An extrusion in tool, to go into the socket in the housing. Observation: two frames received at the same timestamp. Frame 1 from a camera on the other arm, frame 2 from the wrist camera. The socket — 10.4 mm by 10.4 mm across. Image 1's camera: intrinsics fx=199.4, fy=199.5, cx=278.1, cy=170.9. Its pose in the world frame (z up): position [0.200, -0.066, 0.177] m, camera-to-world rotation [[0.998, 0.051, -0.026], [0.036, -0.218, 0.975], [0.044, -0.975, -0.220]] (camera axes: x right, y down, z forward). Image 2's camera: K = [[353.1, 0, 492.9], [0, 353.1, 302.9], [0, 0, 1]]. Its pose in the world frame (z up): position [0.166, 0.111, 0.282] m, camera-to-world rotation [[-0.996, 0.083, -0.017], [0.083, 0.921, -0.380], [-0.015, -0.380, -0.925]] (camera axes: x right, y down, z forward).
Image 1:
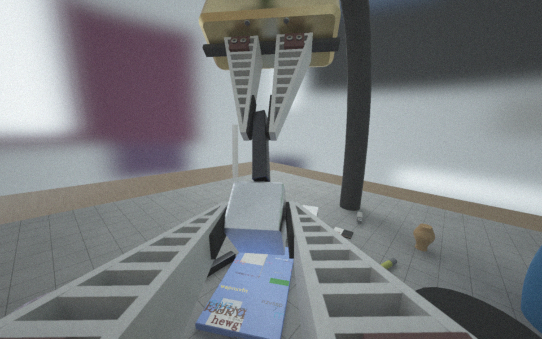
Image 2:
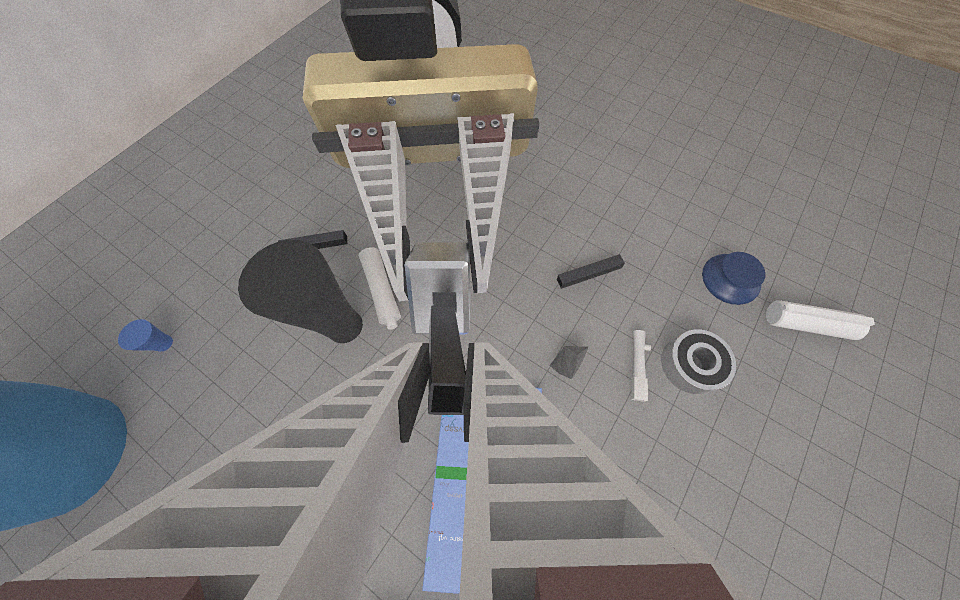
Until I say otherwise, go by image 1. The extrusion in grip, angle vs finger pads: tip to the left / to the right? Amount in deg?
right, 7°

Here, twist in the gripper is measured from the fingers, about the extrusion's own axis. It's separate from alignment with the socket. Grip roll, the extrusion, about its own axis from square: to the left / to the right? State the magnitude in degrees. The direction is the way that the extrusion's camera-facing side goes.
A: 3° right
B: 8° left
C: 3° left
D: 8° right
B

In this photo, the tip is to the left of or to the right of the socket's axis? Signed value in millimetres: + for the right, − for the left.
0.0

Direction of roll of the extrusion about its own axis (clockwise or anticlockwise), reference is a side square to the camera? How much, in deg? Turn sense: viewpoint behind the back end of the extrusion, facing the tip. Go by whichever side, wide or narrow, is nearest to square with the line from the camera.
Can't tell exactly from this view: somewhere between 21° clockwise and 8° anticlockwise. I'd look again from closer, or from another side.

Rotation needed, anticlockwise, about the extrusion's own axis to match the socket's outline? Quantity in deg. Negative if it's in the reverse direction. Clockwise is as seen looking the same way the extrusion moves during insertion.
8

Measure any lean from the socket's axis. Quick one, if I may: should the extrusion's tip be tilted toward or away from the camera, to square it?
Toward

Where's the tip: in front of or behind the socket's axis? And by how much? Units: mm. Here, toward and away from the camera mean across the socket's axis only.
behind, 0.1 mm
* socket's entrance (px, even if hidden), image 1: (258, 197)
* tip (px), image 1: (261, 180)
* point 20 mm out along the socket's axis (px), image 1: (262, 171)
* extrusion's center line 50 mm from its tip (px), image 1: (260, 123)
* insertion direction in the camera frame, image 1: [-0.08, 0.79, -0.61]
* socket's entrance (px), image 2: (444, 303)
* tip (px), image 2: (442, 317)
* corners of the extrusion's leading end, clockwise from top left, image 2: (431, 305), (455, 307), (452, 328), (429, 327)
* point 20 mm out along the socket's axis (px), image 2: (440, 326)
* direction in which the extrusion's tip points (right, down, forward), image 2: [-0.16, -0.34, 0.93]
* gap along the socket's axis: 12.7 mm
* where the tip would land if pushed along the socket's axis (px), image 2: (444, 303)
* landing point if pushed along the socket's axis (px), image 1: (258, 197)

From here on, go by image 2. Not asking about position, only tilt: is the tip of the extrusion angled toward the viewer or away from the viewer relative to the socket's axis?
away

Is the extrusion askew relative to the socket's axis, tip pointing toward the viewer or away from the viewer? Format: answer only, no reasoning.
away
